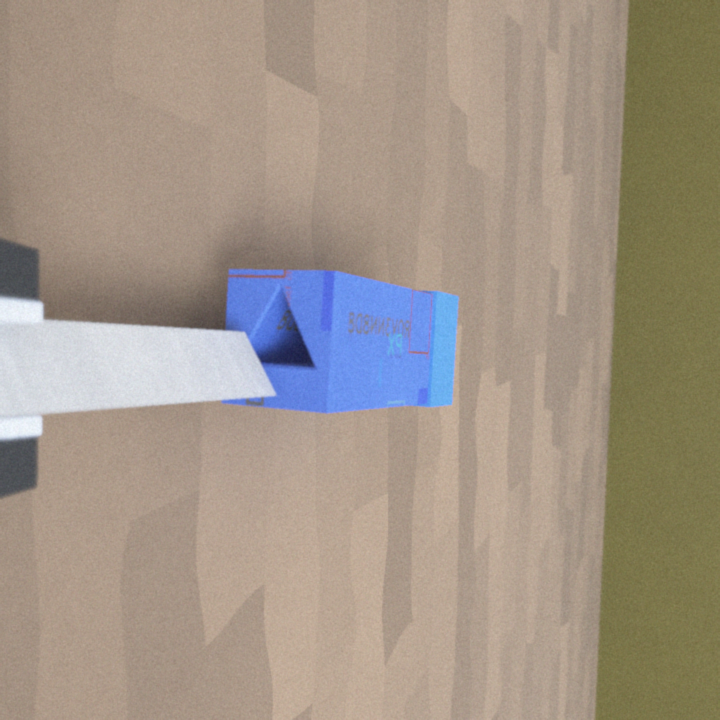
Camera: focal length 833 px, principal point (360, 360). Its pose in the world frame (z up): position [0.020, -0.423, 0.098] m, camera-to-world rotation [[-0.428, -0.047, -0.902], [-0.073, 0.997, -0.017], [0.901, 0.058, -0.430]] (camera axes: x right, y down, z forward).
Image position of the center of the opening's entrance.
(276, 339)
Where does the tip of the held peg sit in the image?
(244, 374)
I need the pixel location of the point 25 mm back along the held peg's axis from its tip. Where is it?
(155, 376)
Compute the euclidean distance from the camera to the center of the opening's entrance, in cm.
14.7 cm
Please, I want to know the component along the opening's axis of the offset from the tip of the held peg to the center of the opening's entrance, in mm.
3
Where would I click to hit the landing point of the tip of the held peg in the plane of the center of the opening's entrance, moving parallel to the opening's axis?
(252, 373)
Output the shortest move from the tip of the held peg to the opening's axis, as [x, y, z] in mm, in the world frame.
[0.2, -6.4, 4.5]
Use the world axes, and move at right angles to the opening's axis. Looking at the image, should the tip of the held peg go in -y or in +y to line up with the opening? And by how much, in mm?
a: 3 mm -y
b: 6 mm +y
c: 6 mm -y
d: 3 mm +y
c
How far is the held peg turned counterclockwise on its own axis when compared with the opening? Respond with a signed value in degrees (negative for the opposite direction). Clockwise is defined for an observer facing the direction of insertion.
3
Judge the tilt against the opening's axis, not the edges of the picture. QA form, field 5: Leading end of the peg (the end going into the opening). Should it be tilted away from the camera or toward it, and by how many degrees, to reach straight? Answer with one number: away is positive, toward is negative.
-2°
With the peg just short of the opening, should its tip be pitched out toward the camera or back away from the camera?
Out toward the camera
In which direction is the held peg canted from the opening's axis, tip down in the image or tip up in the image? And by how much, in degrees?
1 deg up
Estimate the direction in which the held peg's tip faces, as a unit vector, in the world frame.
[-1.00, -0.04, -0.04]
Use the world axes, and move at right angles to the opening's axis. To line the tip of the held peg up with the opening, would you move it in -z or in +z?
+z
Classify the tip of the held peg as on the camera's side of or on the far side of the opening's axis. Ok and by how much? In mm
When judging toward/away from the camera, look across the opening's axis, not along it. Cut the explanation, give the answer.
5 mm to the far side
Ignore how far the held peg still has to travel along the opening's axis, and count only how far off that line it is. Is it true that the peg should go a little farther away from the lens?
No
